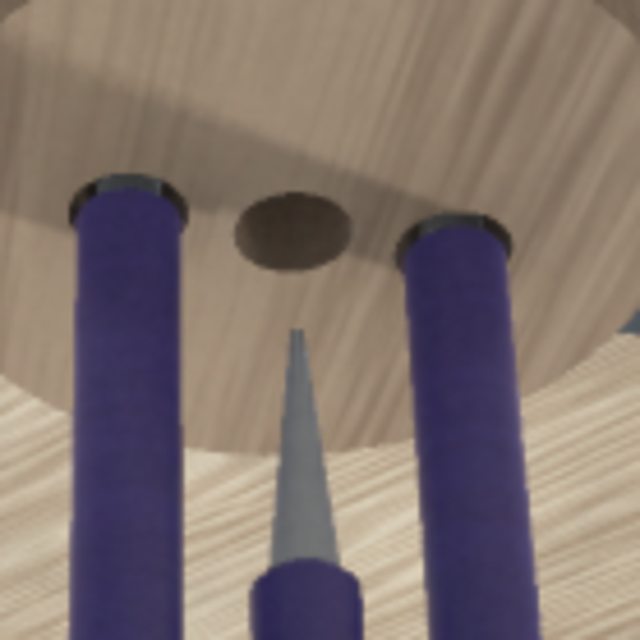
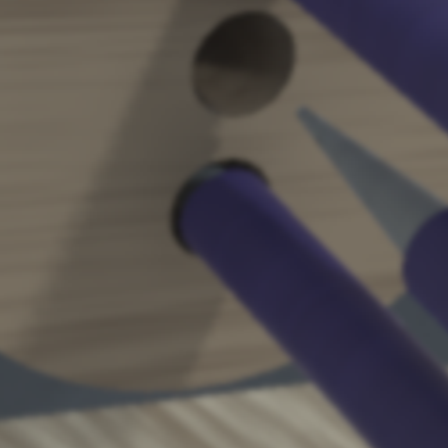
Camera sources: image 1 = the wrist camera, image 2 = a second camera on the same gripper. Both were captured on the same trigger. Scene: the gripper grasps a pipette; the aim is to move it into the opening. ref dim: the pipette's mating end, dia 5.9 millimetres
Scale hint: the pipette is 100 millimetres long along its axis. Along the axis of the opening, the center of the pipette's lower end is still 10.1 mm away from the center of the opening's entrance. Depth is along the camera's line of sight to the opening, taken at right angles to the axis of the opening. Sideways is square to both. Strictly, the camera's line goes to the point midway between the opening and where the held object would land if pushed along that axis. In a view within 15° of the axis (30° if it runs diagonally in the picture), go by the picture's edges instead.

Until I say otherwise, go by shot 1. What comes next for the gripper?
It's lined up and straight, so guide it straight in.
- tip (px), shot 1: (296, 332)
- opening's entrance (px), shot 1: (293, 233)
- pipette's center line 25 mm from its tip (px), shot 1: (305, 588)
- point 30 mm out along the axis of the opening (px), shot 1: (304, 529)
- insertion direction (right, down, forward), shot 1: [0.00, -0.89, 0.46]
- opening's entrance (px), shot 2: (244, 64)
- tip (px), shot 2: (302, 112)
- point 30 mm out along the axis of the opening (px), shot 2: (411, 222)
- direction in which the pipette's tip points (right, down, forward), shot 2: [-0.48, -0.51, 0.72]
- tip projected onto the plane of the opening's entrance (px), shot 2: (249, 63)
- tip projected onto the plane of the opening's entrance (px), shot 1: (293, 237)
